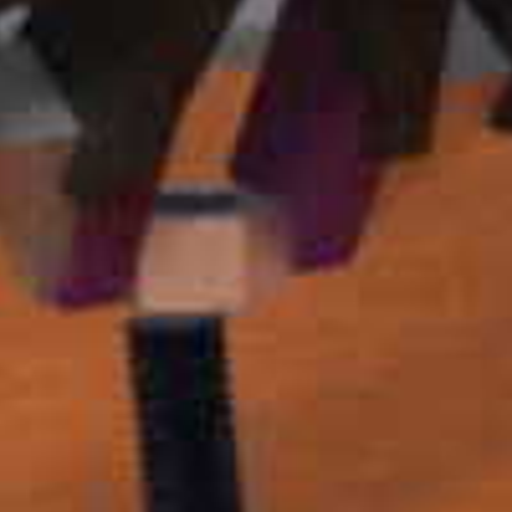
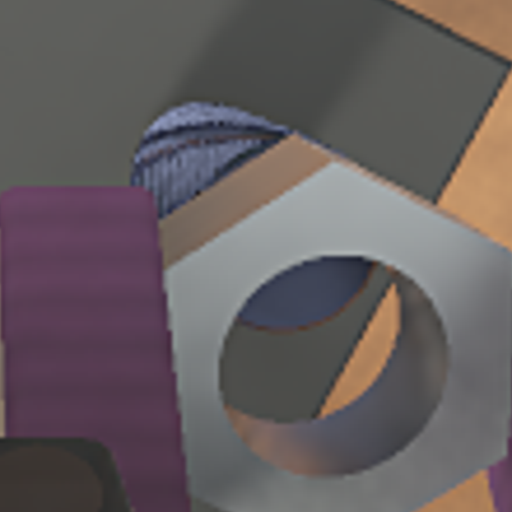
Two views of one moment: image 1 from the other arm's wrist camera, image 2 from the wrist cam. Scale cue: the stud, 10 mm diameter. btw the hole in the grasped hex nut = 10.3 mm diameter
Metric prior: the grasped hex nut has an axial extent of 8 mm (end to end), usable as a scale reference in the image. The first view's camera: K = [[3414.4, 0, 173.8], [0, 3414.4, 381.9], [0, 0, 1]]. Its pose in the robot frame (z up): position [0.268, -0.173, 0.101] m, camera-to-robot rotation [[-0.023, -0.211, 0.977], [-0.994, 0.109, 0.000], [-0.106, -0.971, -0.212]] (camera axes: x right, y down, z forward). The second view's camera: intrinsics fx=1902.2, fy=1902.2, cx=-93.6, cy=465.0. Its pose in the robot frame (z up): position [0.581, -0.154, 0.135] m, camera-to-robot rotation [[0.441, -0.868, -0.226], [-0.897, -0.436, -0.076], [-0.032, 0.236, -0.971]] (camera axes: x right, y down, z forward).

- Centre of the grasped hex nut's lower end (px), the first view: [189, 293]
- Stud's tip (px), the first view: [173, 317]
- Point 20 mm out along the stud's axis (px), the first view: [149, 103]
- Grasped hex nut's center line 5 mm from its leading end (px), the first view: [188, 240]
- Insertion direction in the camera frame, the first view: [0.11, 0.97, 0.21]
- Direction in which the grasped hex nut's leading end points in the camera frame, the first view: [0.02, 0.97, 0.26]
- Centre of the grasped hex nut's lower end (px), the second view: [293, 322]
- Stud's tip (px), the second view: [286, 238]
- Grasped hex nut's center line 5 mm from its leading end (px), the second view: [316, 348]
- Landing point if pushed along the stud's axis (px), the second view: [284, 313]
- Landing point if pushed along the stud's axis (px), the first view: [192, 322]

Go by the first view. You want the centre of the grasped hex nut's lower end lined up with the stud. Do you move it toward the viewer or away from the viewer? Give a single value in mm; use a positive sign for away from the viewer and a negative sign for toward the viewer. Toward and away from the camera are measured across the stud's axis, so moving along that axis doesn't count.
3

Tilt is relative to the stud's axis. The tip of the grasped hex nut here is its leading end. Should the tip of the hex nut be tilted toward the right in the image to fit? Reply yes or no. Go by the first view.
yes

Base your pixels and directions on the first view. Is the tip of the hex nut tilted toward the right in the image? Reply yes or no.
no

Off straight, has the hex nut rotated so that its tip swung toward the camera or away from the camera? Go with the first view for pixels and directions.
Away from the camera

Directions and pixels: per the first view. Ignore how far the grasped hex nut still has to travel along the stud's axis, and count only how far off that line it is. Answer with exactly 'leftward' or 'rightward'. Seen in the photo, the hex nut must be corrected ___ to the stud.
leftward

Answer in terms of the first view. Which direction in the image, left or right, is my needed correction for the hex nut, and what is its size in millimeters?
Left, 2 mm
